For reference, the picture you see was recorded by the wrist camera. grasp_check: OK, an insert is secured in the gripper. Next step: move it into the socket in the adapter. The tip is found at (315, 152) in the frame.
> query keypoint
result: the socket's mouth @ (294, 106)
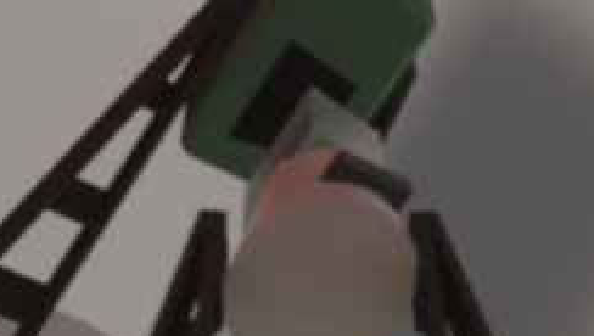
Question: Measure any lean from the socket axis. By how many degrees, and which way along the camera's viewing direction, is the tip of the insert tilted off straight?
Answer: 3° away from the camera
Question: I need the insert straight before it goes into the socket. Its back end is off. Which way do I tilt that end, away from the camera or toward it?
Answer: Away from the camera.
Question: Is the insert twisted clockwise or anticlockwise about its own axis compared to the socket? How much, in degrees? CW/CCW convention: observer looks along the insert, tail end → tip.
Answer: Anticlockwise, 1°
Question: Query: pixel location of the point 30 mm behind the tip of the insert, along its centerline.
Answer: (318, 279)
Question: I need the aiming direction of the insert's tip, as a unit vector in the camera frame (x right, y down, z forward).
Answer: [0.02, -0.48, 0.88]
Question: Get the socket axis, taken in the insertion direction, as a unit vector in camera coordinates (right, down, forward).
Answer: [0.02, -0.52, 0.85]
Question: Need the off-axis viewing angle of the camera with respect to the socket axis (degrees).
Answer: 34°
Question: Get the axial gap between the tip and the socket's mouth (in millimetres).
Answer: 11.8 mm
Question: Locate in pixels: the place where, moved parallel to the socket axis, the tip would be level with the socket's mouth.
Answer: (313, 108)
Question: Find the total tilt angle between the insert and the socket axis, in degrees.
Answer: 3°
